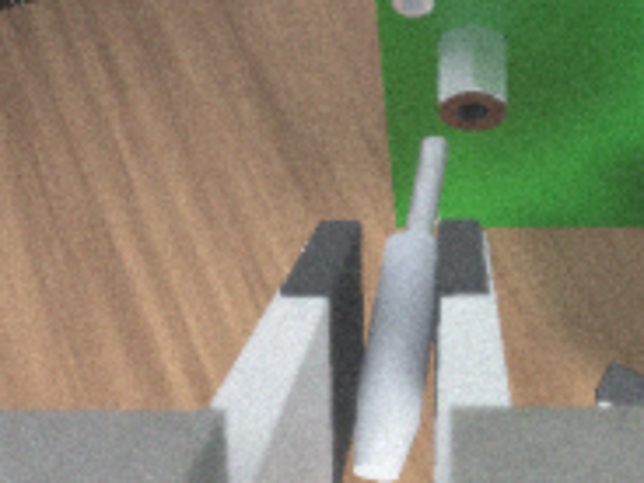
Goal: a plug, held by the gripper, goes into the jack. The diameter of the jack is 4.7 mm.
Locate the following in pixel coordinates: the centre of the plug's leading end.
(436, 141)
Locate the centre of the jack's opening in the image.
(472, 112)
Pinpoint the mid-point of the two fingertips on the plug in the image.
(400, 303)
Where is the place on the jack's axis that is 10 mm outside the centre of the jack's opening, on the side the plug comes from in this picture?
(473, 169)
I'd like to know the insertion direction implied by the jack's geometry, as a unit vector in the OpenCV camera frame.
[-0.01, -0.86, 0.52]
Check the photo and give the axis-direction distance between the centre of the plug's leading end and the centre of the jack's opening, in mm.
3.6 mm
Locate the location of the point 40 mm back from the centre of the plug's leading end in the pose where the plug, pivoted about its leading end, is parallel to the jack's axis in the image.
(433, 401)
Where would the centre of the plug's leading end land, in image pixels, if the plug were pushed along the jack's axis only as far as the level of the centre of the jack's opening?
(436, 121)
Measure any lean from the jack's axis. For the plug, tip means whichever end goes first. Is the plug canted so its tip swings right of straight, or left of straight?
Right
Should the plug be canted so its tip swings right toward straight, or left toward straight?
Left
